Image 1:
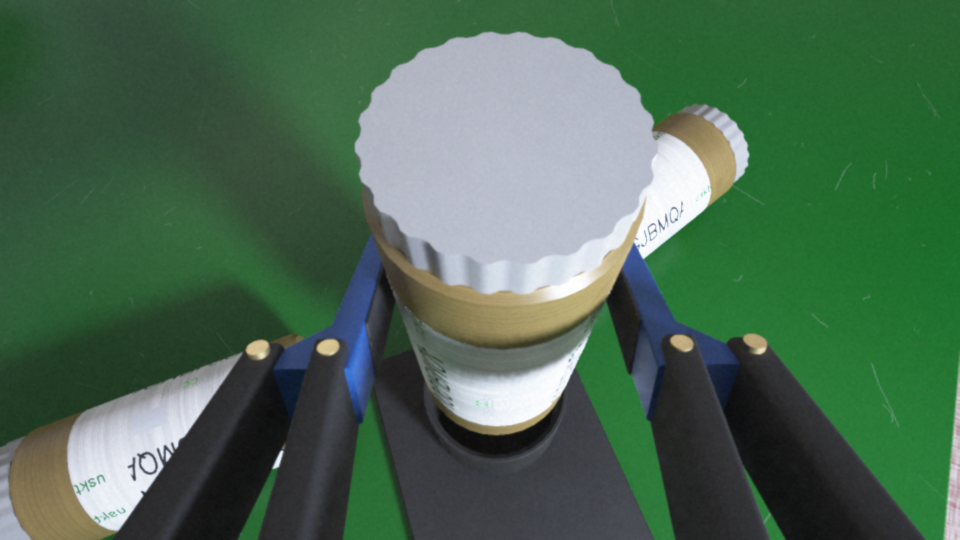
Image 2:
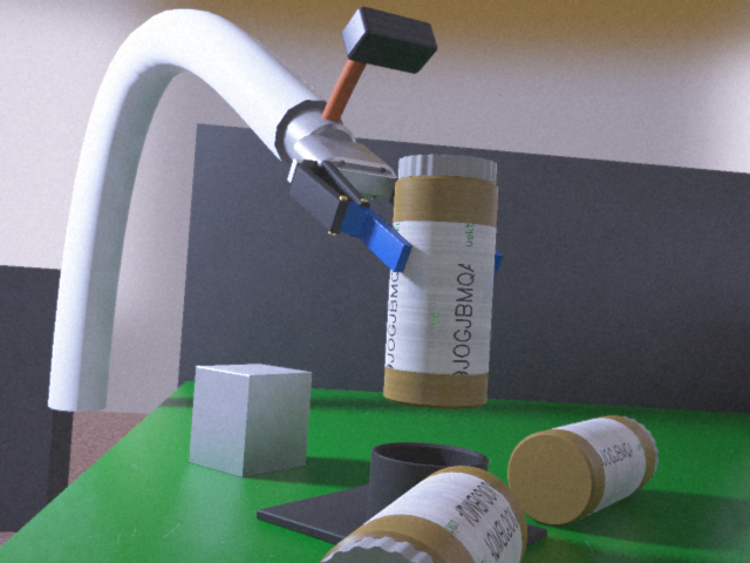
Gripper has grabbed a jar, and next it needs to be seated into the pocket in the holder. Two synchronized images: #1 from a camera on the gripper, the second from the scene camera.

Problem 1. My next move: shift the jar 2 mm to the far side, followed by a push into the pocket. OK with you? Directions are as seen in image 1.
No. That move goes the wrong way. Shift the jar 2 mm to the near side. Then push it straight in.
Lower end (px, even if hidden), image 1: x=495, y=362
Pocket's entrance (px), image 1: x=494, y=386
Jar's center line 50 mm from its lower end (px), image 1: x=497, y=318
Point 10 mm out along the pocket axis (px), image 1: x=494, y=380
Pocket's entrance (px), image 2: x=429, y=453
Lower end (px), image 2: x=434, y=401
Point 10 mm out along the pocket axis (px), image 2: x=430, y=437
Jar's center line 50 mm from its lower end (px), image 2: x=439, y=319
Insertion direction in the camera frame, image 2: [-0.07, 1.00, -0.01]
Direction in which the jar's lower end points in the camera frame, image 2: [-0.06, 1.00, -0.01]
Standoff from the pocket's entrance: 32 mm
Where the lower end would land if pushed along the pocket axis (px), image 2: x=431, y=454
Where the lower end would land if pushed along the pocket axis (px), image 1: x=495, y=383
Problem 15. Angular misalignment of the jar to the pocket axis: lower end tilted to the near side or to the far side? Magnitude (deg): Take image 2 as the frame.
Far side, 1°
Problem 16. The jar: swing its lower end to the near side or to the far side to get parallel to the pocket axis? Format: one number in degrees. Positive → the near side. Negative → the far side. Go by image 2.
+1
